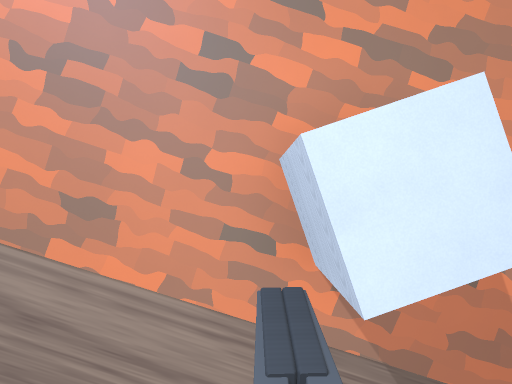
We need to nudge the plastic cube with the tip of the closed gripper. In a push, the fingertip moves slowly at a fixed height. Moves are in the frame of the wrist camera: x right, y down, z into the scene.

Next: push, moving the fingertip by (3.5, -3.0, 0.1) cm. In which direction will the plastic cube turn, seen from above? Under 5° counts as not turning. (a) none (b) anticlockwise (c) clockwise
a
